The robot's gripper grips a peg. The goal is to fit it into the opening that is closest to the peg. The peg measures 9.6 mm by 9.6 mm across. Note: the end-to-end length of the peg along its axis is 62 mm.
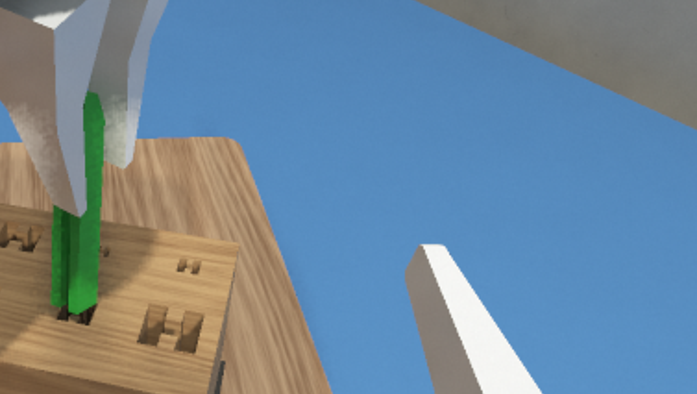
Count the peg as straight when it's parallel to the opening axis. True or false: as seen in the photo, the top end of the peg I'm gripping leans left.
False

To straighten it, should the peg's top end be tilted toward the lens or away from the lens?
Toward the lens, 15 degrees.

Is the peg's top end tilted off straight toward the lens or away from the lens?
Away from the lens, 15 degrees.

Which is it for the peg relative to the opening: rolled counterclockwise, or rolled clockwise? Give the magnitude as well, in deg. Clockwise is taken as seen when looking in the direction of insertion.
21 degrees clockwise

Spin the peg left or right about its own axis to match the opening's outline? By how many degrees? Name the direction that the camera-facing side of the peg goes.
21 degrees right

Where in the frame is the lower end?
(74, 303)

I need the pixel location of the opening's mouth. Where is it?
(77, 310)

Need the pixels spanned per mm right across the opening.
3.4

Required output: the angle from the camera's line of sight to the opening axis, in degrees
46

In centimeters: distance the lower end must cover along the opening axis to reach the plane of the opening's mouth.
0.3 cm

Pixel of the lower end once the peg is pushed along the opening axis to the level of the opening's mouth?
(74, 311)

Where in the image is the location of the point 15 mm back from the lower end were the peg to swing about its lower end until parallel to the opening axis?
(72, 264)
